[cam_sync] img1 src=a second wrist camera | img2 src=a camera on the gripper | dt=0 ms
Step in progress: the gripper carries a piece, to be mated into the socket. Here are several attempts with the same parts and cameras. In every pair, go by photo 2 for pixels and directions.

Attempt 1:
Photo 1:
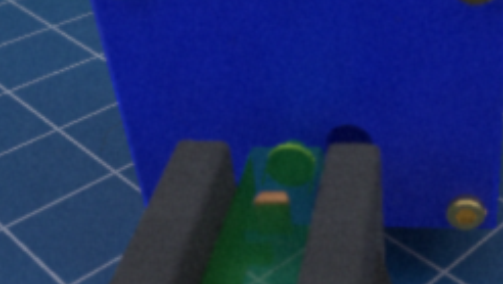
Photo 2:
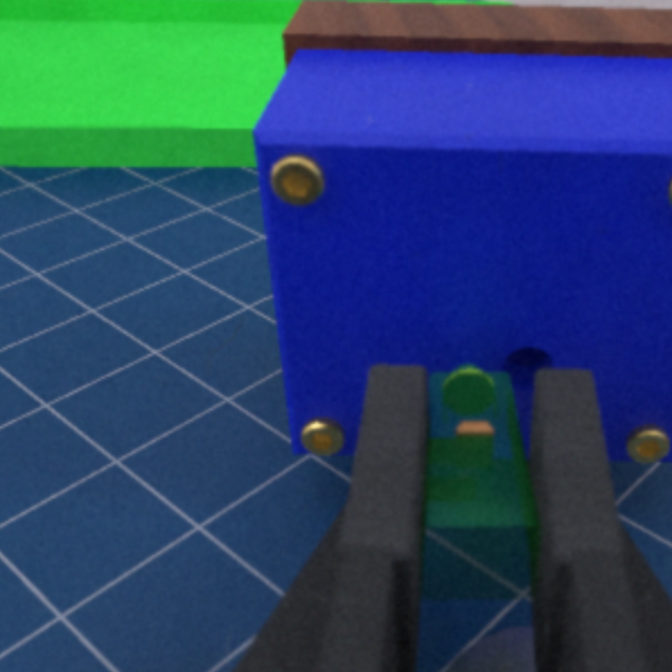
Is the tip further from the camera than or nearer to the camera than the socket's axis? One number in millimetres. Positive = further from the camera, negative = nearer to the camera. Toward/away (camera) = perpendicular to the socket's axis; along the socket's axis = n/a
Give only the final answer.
0
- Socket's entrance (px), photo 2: [528, 369]
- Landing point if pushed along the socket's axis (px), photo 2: [467, 373]

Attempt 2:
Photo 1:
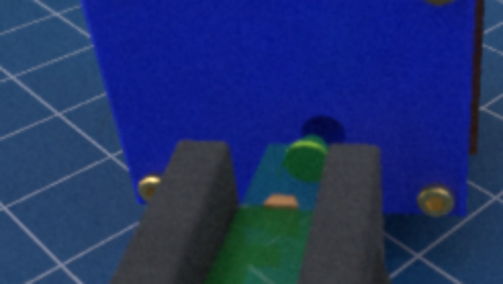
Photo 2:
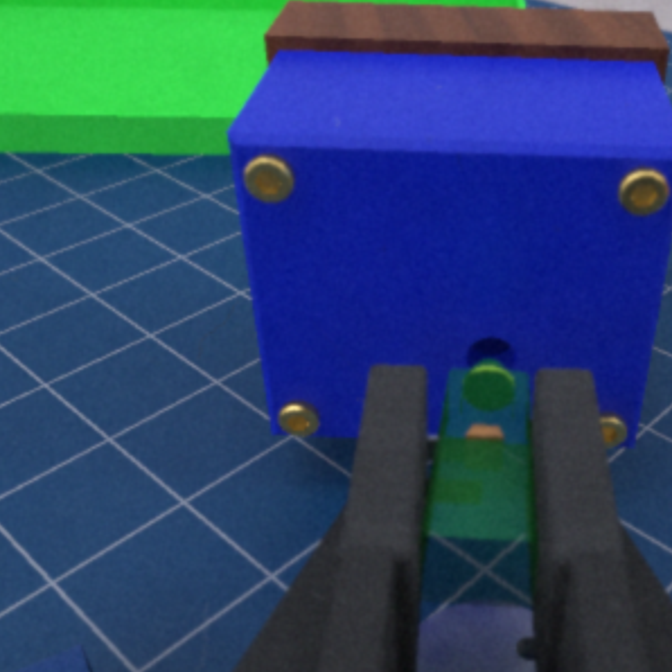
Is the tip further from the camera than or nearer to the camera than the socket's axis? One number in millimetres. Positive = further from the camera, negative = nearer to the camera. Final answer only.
-3
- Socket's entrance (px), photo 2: [491, 357]
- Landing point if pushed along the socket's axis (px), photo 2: [490, 340]

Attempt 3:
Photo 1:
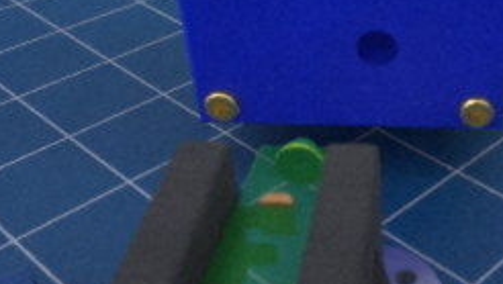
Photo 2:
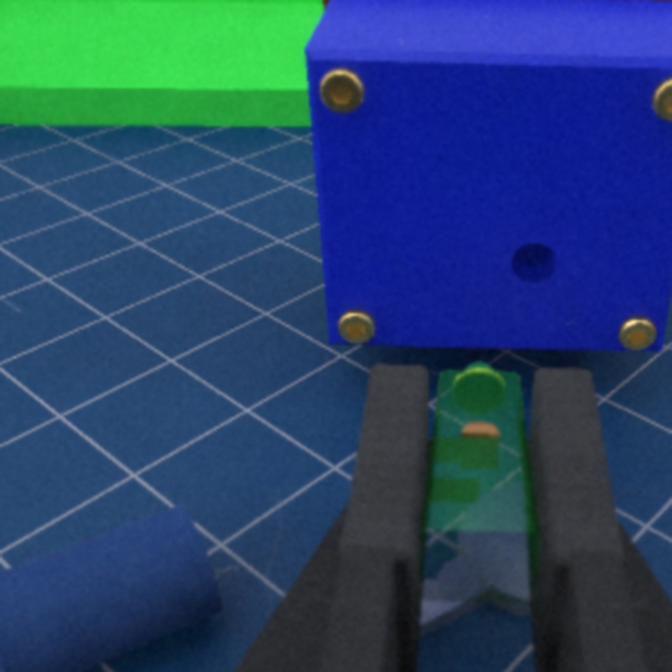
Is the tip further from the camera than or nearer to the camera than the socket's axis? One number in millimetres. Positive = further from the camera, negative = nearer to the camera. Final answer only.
2
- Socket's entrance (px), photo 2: [534, 263]
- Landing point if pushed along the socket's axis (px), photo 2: [478, 275]

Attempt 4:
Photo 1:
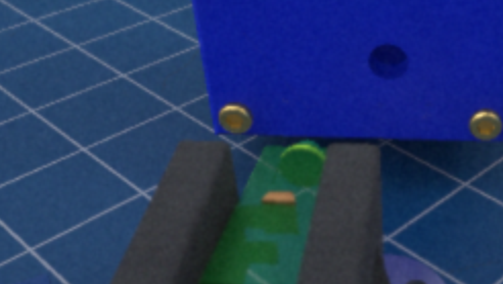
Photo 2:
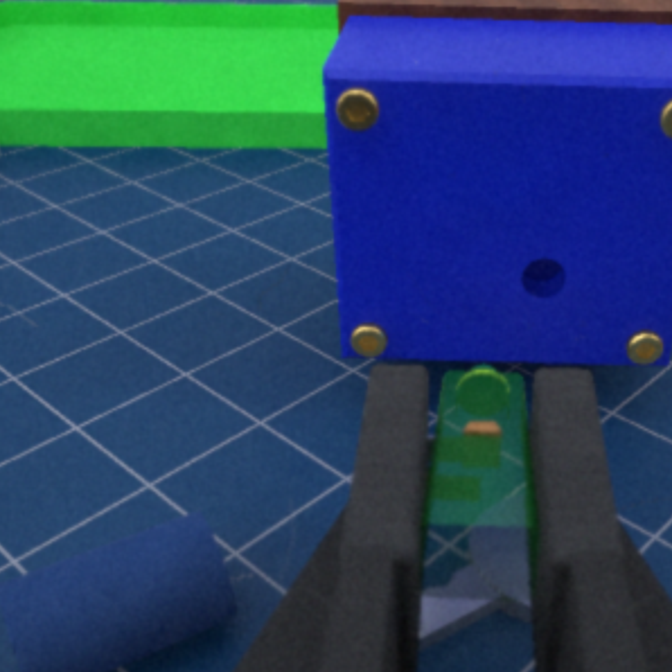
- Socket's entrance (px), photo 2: [543, 278]
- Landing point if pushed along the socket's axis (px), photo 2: [483, 278]

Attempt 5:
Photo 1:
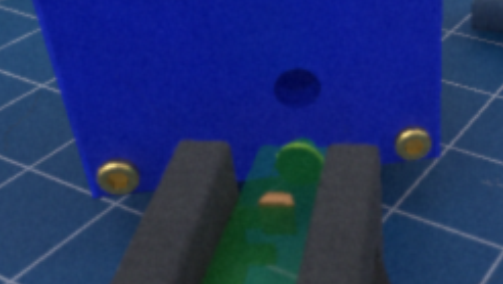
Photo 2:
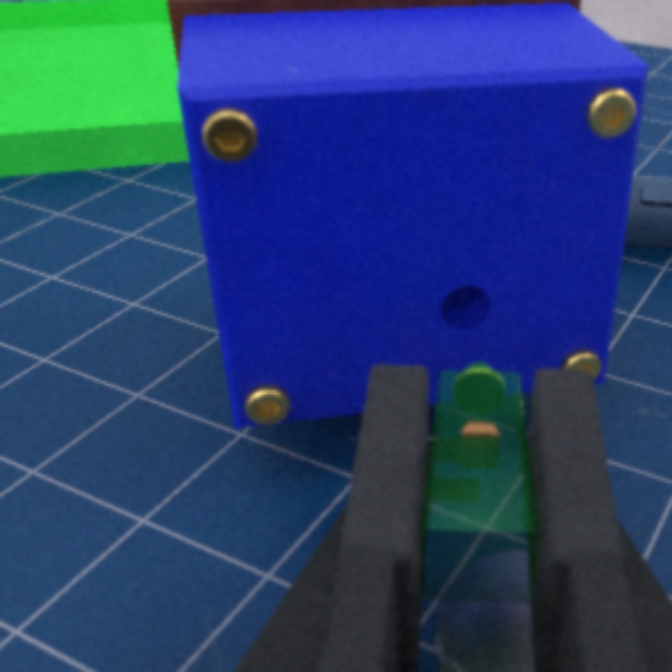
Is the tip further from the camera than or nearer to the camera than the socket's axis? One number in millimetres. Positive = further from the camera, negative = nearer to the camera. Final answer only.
5
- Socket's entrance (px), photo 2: [466, 307]
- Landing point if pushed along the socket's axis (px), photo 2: [464, 338]

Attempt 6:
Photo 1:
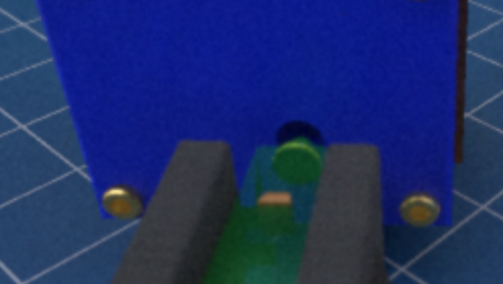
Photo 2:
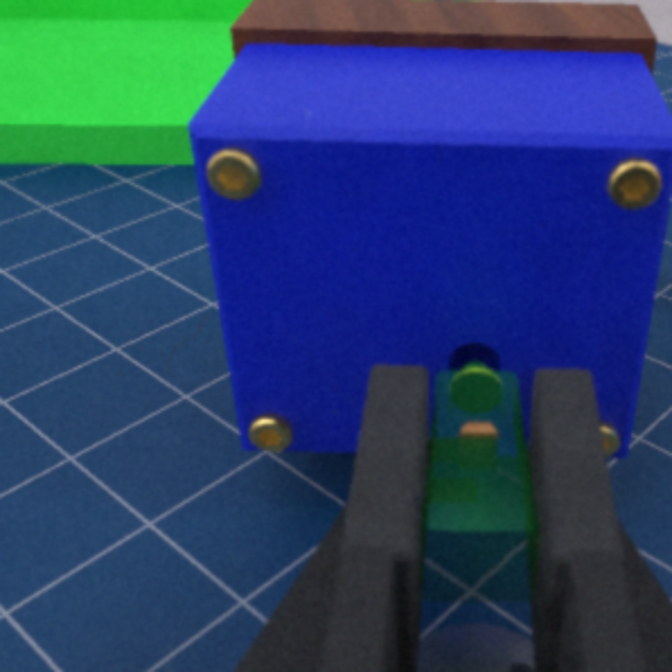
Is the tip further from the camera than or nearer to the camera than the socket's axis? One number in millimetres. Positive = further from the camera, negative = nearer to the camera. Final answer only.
1
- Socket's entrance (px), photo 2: [474, 364]
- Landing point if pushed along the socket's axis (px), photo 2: [475, 372]
